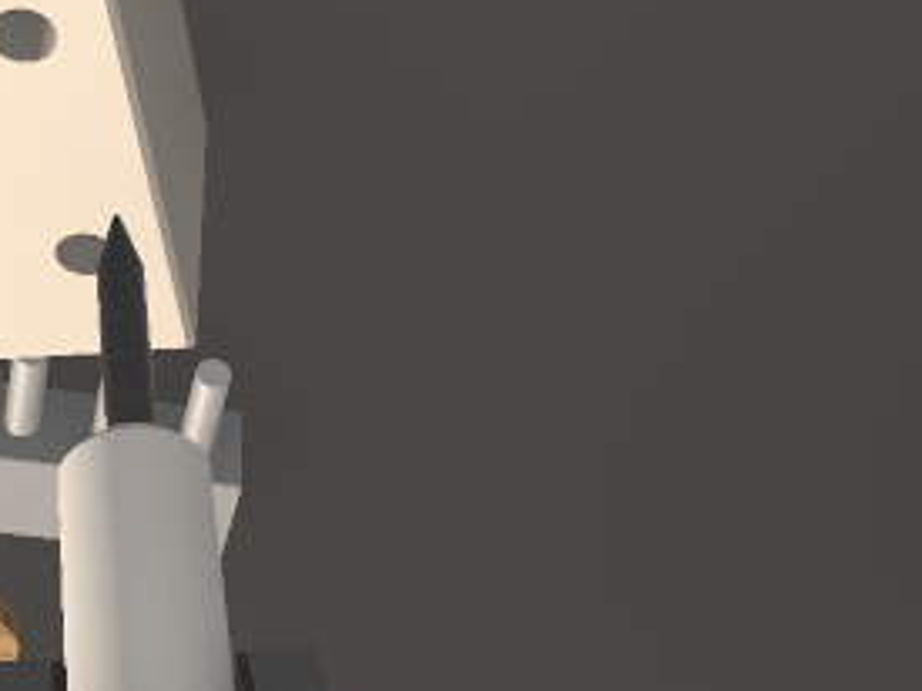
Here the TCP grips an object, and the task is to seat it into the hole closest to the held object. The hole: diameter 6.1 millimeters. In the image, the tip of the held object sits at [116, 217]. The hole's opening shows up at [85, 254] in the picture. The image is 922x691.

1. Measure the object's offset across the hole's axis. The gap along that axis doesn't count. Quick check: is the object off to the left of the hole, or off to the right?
It's off to the right.

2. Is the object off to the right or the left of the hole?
It's off to the right.

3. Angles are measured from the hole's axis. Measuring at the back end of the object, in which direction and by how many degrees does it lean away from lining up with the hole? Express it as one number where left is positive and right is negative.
-6.8°

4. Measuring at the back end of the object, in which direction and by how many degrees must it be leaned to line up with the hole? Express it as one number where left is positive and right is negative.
+6.8°

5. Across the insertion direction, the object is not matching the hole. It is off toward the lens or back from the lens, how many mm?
Toward the lens, 7.2 mm.

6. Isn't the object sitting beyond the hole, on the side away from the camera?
No

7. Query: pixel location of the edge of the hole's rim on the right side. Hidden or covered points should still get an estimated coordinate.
[116, 257]

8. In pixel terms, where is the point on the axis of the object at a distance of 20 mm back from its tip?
[128, 385]

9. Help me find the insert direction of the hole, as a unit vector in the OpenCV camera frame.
[0.05, -0.74, 0.67]

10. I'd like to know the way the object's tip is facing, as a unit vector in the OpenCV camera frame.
[-0.06, -0.75, 0.66]

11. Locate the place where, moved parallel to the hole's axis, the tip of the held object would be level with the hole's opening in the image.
[117, 207]

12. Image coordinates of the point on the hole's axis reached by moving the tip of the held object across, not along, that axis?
[84, 264]
